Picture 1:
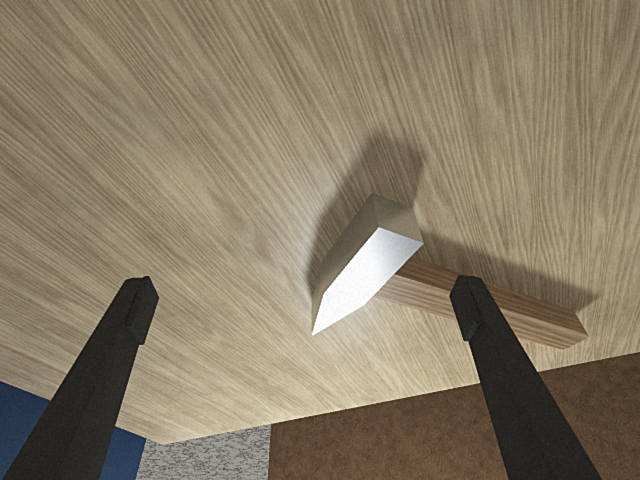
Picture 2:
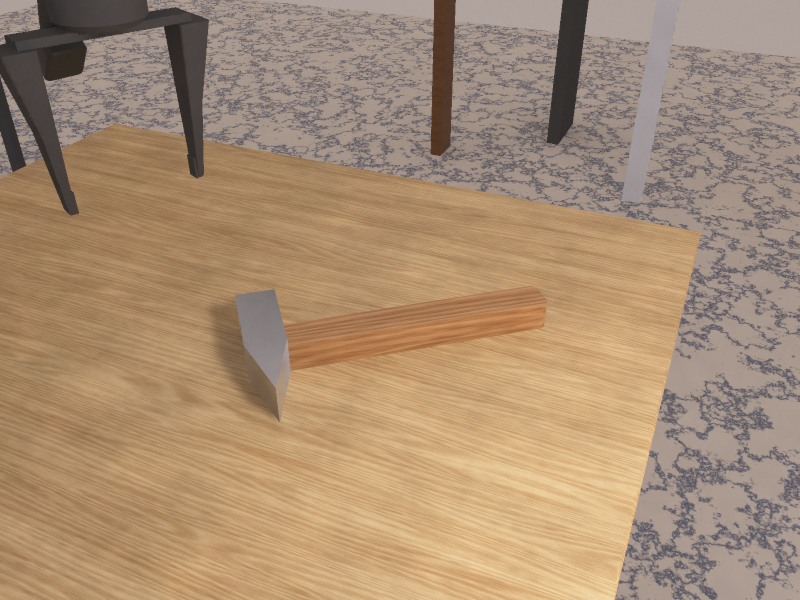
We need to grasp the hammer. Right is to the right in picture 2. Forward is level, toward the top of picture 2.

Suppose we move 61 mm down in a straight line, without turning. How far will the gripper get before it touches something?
All the way
